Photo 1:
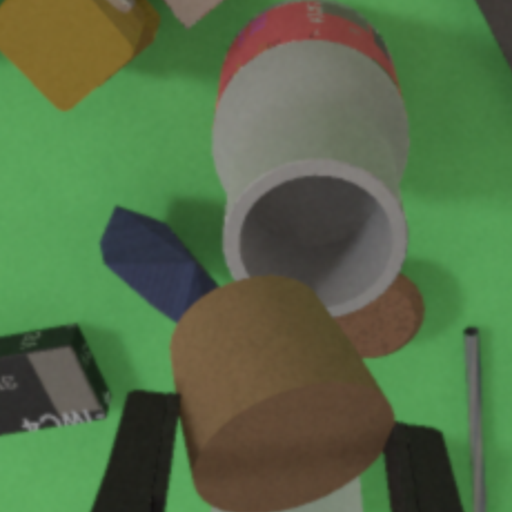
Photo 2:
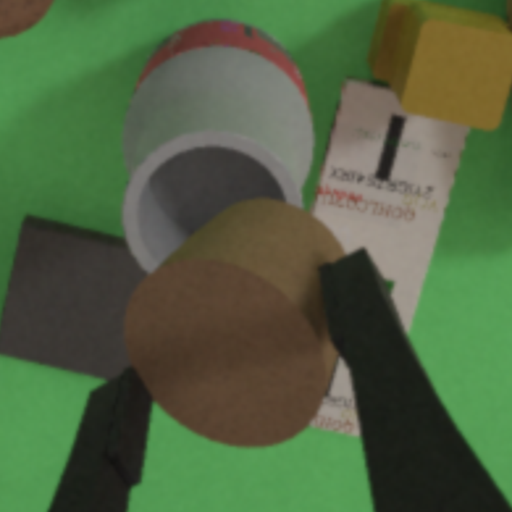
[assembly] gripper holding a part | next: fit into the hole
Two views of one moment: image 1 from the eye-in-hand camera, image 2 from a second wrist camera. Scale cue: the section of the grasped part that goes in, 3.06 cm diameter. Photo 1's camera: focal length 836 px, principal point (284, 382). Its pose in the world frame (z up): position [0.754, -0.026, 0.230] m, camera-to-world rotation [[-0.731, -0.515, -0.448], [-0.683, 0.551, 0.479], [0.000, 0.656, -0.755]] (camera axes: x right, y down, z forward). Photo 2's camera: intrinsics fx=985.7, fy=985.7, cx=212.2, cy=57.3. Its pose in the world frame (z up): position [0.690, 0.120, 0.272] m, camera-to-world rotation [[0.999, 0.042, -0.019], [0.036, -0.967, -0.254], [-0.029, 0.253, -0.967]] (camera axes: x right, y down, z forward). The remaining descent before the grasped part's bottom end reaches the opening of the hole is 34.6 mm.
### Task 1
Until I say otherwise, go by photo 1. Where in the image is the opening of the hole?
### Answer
(315, 245)
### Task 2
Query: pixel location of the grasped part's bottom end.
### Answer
(248, 336)
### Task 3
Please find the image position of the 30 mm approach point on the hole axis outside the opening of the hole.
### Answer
(320, 335)
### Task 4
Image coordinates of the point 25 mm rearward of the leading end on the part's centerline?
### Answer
(295, 451)
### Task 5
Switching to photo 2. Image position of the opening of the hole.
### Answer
(212, 217)
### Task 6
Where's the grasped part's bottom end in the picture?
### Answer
(275, 270)
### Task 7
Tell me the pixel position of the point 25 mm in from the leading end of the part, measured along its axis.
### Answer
(222, 354)
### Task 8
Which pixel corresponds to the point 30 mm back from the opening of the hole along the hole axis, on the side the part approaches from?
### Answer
(207, 286)
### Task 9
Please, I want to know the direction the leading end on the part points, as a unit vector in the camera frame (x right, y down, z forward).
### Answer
[0.37, -0.31, 0.87]
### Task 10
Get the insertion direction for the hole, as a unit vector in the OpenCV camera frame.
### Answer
[0.03, -0.25, 0.97]
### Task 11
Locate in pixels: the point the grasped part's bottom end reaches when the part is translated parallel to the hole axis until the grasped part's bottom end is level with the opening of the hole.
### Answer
(269, 193)
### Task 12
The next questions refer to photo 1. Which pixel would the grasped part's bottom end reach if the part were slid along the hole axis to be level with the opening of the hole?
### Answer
(254, 230)
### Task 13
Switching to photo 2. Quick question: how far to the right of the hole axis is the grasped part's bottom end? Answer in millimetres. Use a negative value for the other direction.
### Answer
11.8
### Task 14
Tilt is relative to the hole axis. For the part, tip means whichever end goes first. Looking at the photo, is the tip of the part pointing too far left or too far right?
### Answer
It's pointing too far right.
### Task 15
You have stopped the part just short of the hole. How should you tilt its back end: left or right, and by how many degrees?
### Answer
Right, 20°
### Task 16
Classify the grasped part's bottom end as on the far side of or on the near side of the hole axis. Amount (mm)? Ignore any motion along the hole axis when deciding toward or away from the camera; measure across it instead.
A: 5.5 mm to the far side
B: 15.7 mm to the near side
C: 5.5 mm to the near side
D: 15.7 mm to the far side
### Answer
C
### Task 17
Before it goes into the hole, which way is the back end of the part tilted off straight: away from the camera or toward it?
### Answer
The back end is tilted 5° away from the camera.
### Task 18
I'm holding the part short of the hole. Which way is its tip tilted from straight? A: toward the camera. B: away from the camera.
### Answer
A
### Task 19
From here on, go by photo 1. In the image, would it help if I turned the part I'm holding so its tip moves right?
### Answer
Yes
